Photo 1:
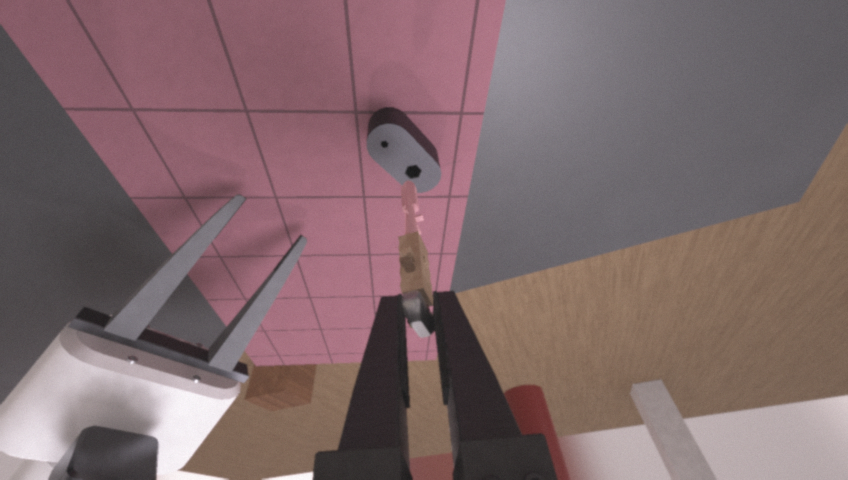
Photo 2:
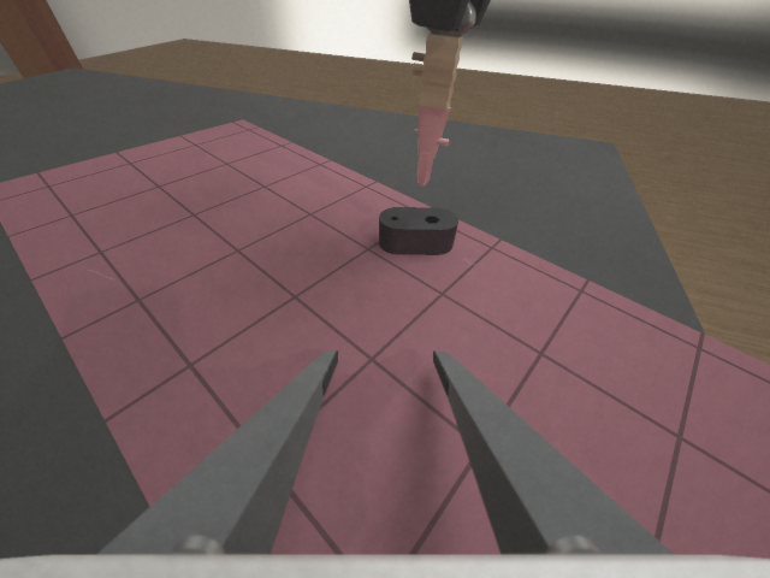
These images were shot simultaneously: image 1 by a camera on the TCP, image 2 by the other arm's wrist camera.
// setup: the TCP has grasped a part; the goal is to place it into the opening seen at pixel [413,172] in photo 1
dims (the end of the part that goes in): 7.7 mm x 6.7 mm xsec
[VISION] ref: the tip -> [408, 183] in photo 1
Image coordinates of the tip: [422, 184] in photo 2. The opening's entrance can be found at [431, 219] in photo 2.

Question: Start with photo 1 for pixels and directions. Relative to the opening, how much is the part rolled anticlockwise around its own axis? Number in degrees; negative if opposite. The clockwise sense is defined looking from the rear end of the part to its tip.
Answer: -22
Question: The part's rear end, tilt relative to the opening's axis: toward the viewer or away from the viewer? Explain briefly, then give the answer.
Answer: If it were straight, the part would be seen about 36° from end-on
It's seen about 38° from end-on
Its rear end leans 38 - 36 = 2° away from the viewer, so its tip points toward the viewer
Answer: away
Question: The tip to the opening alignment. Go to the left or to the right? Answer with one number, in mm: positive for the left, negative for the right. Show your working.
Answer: Tip at [408, 183], opening at [413, 172]
Gap along the axis ≈ 20.9 mm
Pushed straight in, it lands at [406, 159]
Its miss has a component of 5.5 px to the left
Scale that way ≈ 1.87 px/mm
Offset = 5.5 / 1.87 = 2.9 mm
Answer: -2.9
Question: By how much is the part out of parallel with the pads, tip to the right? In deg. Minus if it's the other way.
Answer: 0
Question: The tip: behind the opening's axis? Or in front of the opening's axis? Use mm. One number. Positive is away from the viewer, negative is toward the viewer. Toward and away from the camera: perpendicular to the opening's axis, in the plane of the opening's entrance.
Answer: -7.9
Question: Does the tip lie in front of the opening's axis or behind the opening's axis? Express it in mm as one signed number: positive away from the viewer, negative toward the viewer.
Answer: -7.9
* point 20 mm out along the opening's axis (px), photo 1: [415, 194]
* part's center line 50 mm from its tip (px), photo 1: [415, 264]
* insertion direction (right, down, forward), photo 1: [-0.05, -0.73, 0.68]
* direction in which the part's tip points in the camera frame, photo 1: [-0.06, -0.75, 0.66]
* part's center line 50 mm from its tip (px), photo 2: [438, 80]
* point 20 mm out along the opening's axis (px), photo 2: [436, 188]
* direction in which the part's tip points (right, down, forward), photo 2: [-0.06, 0.69, 0.72]
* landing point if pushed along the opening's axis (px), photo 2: [418, 216]
